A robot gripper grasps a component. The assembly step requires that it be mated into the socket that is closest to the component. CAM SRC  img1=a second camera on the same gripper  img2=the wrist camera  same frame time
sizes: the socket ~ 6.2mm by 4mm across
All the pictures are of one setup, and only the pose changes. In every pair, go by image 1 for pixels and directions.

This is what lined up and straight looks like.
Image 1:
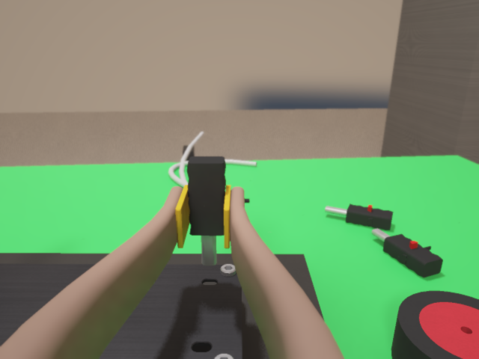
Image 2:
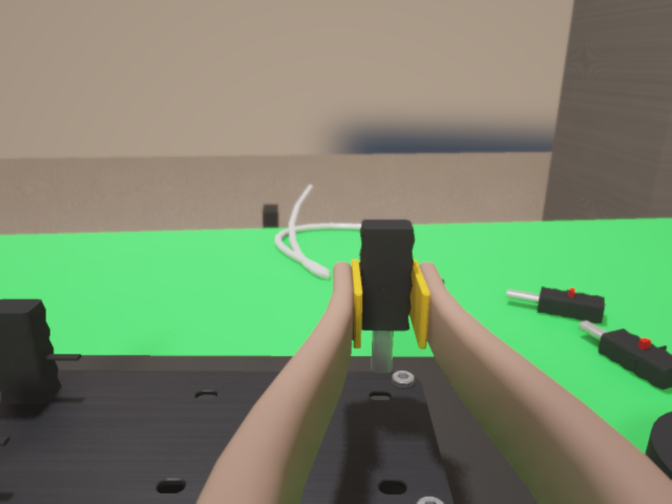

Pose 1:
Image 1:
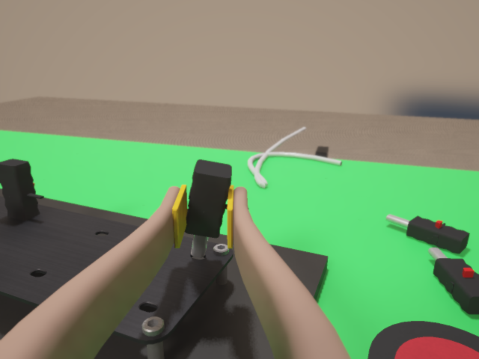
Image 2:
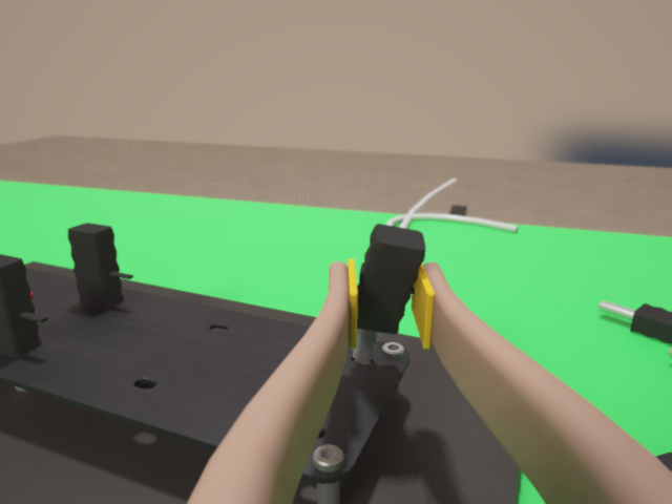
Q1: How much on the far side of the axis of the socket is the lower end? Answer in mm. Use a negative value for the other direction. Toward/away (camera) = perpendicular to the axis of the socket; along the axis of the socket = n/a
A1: 0.0
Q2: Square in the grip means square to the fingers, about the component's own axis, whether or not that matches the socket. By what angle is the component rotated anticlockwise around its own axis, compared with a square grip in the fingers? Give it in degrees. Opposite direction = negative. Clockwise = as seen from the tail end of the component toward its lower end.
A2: -1
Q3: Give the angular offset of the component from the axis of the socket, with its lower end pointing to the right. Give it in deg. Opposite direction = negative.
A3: -9
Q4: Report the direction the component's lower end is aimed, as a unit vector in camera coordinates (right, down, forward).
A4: [-0.19, 0.81, 0.56]
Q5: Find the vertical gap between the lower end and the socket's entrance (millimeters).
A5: 0.9 mm

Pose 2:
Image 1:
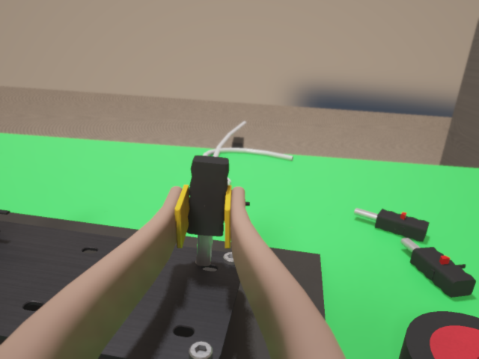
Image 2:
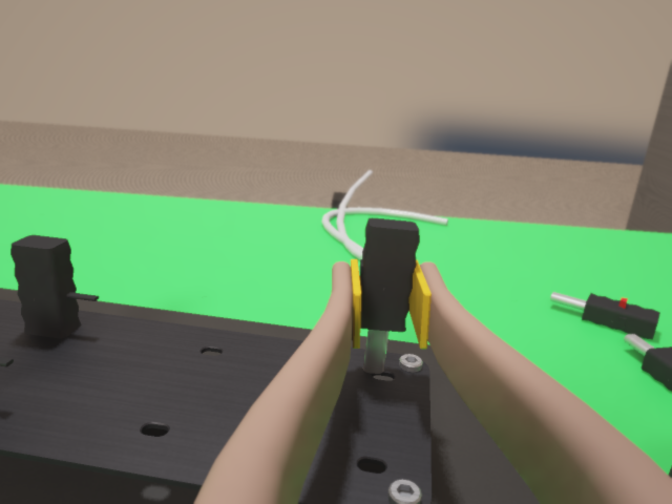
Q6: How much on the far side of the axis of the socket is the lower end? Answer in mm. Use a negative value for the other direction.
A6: 2.1
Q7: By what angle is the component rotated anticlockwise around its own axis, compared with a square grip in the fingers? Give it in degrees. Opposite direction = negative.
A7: 0
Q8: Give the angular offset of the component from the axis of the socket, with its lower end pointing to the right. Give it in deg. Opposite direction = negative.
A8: -2
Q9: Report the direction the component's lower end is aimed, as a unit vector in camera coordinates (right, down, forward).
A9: [-0.10, 0.94, 0.32]
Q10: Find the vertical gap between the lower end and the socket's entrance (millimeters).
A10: 0.3 mm

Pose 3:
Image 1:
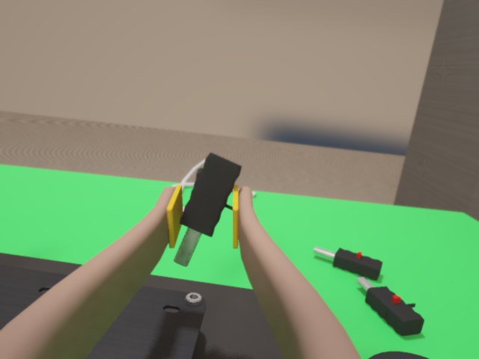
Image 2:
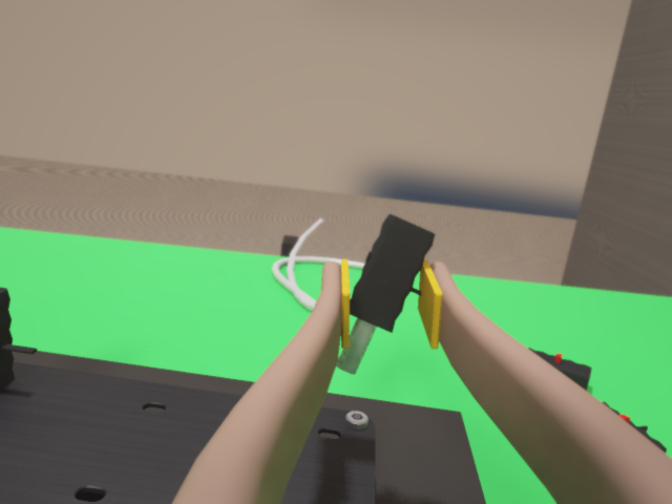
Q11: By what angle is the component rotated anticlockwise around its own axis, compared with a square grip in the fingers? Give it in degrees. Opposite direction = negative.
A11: -1
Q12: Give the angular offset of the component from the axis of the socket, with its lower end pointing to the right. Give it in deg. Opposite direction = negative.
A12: -19
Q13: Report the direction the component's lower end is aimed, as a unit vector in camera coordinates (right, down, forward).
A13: [-0.41, 0.91, 0.07]
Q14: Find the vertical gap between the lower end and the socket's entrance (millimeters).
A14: 20.0 mm

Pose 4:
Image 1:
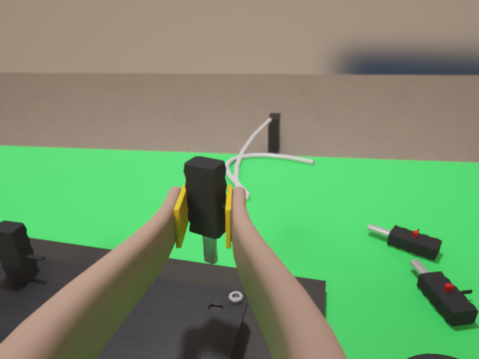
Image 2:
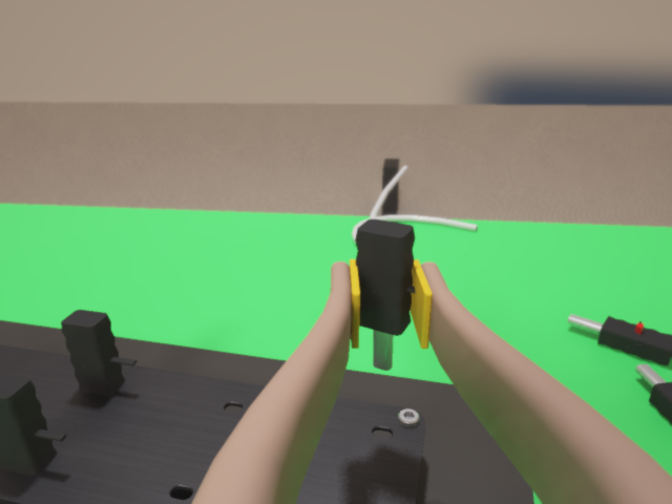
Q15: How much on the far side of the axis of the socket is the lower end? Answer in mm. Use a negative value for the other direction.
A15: -1.3
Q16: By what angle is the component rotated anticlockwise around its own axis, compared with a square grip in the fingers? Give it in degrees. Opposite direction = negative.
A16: -28
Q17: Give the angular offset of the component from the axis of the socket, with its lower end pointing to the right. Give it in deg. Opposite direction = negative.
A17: 0
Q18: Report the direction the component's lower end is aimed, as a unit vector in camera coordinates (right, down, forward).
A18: [0.02, 0.90, 0.43]
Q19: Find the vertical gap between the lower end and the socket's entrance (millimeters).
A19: 26.4 mm
